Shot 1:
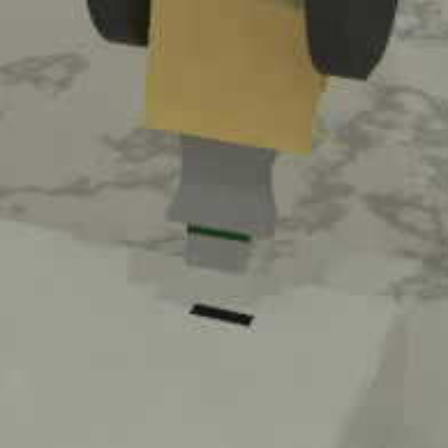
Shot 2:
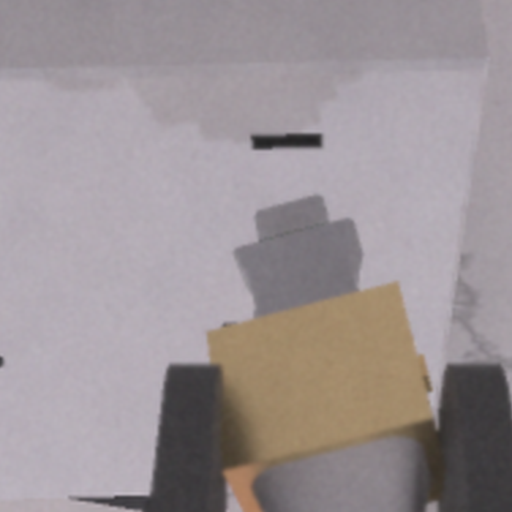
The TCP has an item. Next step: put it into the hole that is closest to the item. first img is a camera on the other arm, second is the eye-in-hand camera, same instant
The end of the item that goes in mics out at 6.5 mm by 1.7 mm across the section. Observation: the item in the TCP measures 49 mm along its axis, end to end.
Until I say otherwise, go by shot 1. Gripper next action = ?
Tilt the item's tail end 7 deg left and 3 deg towards the camera, pivoting on its leading end. Twist it 13 deg clockwise, as seen from its tail end. Move the item 1.3 mm away from the camera. Then push it straight in.
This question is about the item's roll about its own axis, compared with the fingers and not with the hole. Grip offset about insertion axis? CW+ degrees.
-13°
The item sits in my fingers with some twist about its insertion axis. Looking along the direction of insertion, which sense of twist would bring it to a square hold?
Clockwise
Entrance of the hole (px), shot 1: x=221, y=314
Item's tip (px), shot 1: x=215, y=266
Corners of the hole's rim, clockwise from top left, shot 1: x=195, y=303, x=254, y=316, x=248, y=326, x=189, y=313
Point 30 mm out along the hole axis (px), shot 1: x=213, y=61
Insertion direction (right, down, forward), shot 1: [-0.02, 0.71, 0.71]
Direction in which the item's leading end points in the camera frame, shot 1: [-0.15, 0.74, 0.66]
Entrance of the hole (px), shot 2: x=287, y=141
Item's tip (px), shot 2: x=289, y=207
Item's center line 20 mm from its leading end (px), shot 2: x=320, y=370
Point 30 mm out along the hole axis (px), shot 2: x=297, y=404
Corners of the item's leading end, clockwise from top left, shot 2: x=257, y=210, x=318, y=193, x=322, y=205, x=261, y=221
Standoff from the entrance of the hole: 7.2 mm
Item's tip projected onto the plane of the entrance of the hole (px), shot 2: x=287, y=151
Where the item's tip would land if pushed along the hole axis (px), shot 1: x=217, y=322
